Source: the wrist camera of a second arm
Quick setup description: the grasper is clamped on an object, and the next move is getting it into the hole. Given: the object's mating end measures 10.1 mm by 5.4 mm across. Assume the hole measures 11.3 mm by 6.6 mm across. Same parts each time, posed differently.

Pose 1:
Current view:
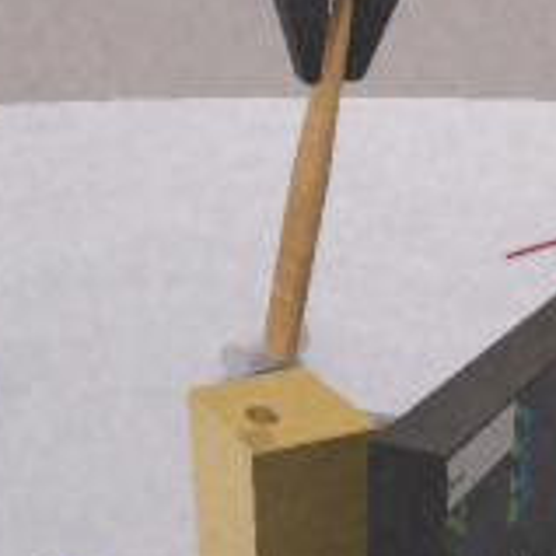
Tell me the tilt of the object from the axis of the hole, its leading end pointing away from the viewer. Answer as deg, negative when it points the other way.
2

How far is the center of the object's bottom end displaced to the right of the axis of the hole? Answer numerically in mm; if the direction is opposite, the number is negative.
4.3

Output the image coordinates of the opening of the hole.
(261, 415)

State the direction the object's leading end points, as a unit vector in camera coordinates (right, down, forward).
[-0.20, 0.89, 0.41]

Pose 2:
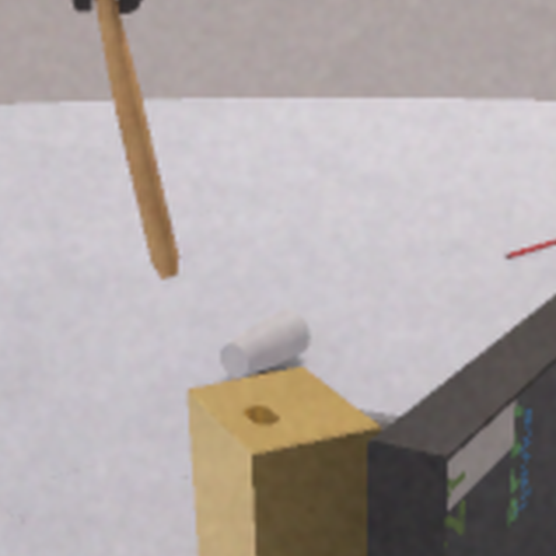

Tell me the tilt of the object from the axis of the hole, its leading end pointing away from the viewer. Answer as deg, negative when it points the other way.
-13

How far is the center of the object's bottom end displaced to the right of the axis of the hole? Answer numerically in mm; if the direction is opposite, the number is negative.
-19.6

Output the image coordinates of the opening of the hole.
(261, 415)

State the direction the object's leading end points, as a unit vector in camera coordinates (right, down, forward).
[0.21, 0.95, 0.23]

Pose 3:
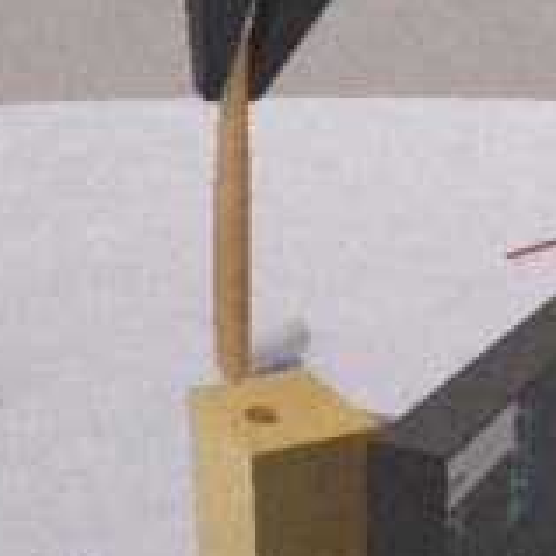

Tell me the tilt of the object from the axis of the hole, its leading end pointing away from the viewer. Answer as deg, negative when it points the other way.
7

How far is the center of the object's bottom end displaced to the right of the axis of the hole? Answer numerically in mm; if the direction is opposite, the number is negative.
-6.3

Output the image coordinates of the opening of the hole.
(261, 415)

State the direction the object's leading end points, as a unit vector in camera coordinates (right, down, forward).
[-0.07, 0.85, 0.52]

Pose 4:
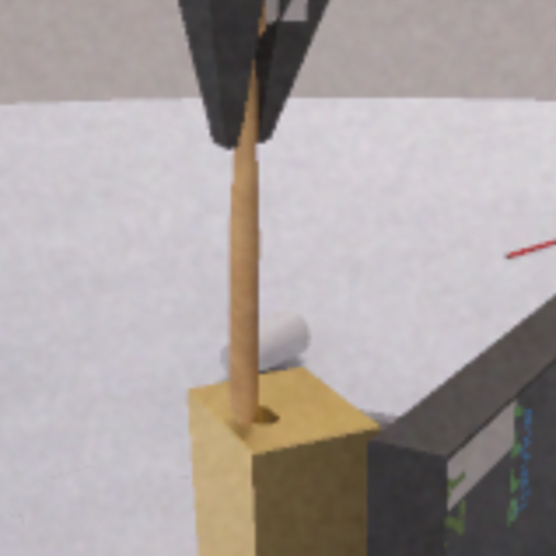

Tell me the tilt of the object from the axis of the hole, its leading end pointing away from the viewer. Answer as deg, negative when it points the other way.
1

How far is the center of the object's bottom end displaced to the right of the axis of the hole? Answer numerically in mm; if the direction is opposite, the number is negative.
-4.1

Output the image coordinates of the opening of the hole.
(261, 415)

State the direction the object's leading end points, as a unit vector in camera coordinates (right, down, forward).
[-0.06, 0.90, 0.43]

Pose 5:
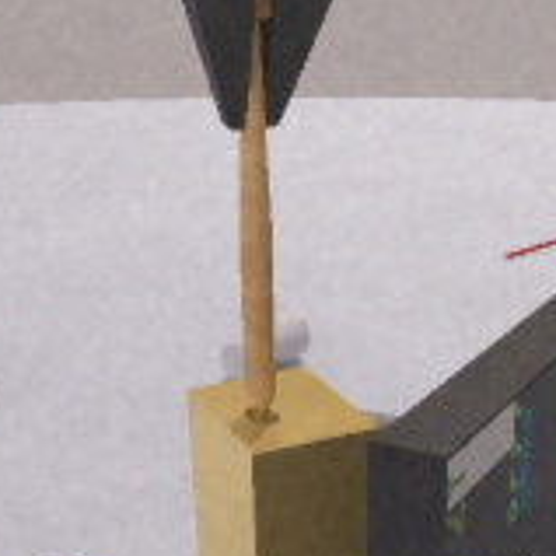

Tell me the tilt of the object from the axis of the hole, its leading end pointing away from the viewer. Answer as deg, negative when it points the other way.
0

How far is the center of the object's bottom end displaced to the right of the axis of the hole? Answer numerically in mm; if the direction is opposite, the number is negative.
0.0

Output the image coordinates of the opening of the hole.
(261, 415)

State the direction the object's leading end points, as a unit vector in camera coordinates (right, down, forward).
[-0.02, 0.91, 0.42]
